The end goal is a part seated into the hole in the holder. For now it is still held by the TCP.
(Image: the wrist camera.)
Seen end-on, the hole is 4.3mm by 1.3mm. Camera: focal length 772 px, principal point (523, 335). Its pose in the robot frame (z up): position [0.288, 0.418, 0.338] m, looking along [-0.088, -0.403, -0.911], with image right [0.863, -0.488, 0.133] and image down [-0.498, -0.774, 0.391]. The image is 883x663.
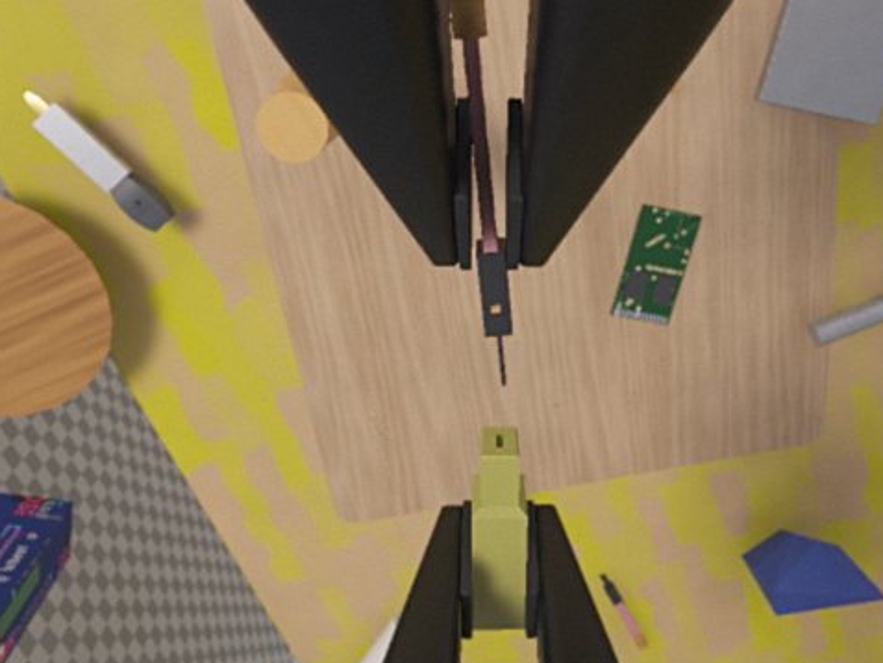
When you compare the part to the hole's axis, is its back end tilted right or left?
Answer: left

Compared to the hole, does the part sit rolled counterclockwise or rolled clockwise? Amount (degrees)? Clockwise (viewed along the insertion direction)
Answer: Unclear from this view: somewhere between 4° clockwise and 32° counterclockwise. A closer look or another angle would help.

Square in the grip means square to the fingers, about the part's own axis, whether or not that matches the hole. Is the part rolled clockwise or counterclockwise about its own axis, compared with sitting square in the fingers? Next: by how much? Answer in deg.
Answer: Hard to tell from this view: somewhere between 5° clockwise and 31° counterclockwise. I'd look again from closer, or from another side.

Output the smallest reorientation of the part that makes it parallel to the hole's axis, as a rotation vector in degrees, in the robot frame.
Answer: [1, 0, -5]

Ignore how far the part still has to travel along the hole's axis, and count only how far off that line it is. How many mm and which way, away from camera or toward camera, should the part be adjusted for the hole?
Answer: 4 mm away from the camera.

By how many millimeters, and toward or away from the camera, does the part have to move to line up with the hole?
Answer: 4 mm away from the camera.

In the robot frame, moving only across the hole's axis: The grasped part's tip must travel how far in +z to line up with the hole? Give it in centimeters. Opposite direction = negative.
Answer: -0.4

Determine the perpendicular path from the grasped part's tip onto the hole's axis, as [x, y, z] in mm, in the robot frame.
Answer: [0.0, 0.3, -4.3]

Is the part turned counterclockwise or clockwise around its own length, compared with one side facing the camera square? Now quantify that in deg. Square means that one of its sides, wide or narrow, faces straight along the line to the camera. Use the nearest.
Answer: Unclear from this view: probably between 18° clockwise and 18° counterclockwise. A closer look or another angle would help.
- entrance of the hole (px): (499, 440)
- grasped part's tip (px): (503, 380)
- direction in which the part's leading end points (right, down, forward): [0.07, 0.90, 0.44]
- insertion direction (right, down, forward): [-0.02, 0.90, 0.44]

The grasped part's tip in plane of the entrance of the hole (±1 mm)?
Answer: no
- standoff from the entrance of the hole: 1.4 cm
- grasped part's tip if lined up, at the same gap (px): (500, 367)
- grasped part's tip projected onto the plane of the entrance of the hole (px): (503, 455)
